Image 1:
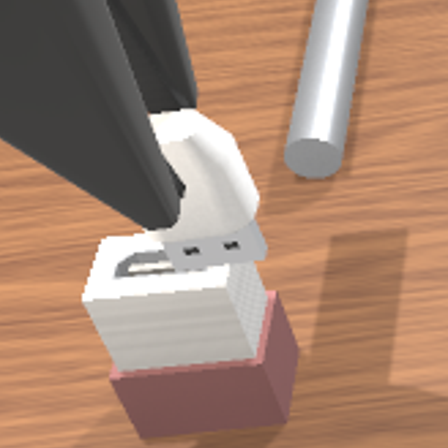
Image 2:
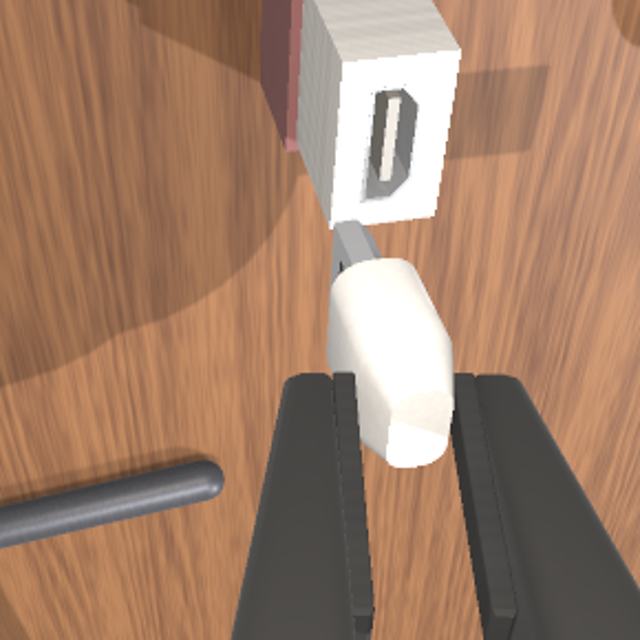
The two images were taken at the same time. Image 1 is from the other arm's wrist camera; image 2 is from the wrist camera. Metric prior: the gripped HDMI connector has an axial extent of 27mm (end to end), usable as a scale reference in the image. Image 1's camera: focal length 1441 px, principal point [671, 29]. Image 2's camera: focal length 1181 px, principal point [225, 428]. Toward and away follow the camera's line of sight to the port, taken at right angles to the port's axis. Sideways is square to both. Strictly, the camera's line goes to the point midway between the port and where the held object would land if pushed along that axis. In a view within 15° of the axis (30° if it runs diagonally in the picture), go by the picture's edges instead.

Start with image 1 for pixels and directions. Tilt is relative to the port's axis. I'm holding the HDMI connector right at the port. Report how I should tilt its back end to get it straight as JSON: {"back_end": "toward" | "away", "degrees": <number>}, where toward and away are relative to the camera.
{"back_end": "toward", "degrees": 2}

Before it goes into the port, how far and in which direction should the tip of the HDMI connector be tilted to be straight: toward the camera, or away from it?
2° away from the camera

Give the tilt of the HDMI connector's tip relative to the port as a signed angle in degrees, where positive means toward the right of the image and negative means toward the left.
+2°

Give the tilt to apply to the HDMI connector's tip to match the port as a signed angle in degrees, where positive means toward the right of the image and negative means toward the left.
-2°

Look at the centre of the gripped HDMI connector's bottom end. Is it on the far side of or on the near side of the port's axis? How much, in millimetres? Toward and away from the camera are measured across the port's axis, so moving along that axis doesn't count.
10.6 mm to the near side
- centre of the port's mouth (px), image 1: [162, 261]
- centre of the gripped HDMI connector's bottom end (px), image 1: [223, 256]
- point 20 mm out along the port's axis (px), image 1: [122, 174]
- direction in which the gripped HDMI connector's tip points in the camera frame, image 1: [0.13, 0.77, 0.63]
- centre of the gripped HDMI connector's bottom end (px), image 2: [348, 267]
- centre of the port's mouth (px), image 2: [391, 144]
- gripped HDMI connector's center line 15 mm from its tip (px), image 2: [384, 350]
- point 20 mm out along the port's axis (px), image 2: [445, 257]
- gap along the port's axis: 5.9 mm
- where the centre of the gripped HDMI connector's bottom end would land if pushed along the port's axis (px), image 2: [336, 235]
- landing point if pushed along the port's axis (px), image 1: [233, 280]

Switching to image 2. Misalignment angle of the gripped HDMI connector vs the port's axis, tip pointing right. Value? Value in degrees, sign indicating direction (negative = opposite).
-2

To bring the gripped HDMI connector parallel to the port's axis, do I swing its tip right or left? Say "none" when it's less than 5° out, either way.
none
